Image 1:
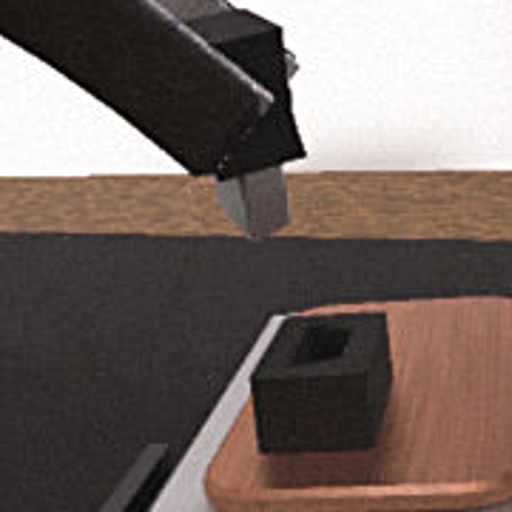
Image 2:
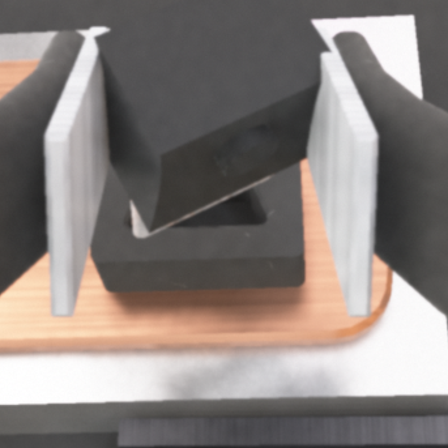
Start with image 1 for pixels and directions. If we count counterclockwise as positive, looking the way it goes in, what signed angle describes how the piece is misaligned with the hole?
29°
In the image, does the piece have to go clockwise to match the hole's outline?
Yes.
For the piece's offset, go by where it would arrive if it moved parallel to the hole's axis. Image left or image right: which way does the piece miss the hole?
Image left
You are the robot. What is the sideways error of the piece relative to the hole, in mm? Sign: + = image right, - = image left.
-8.3 mm
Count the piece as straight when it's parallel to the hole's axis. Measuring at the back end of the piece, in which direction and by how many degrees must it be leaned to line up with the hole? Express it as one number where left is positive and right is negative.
-4°
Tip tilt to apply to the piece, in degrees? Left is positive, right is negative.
+4°
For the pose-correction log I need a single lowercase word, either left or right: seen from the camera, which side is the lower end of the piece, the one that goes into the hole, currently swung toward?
right
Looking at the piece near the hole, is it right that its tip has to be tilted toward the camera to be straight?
Yes
